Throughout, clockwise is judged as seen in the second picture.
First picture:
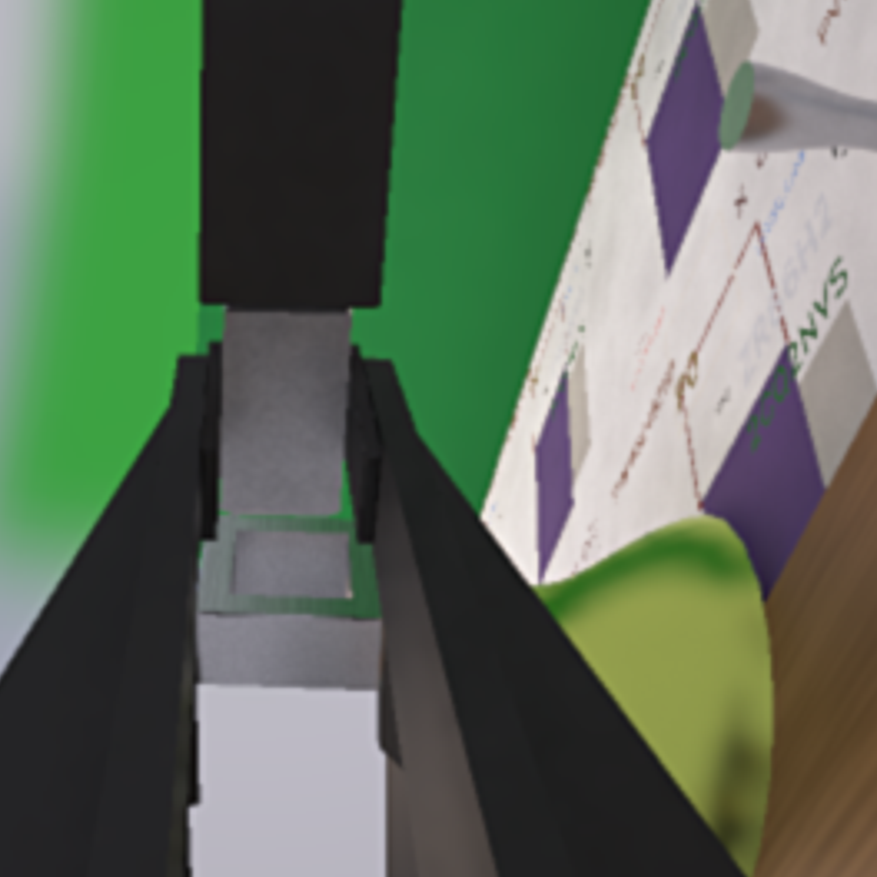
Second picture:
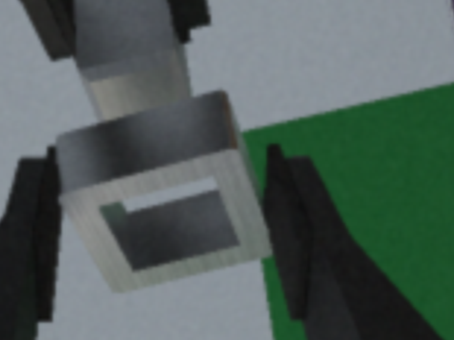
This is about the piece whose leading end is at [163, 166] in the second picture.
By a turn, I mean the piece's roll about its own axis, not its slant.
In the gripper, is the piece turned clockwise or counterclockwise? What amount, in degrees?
counterclockwise, 17.7°

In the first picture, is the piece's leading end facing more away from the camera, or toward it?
toward
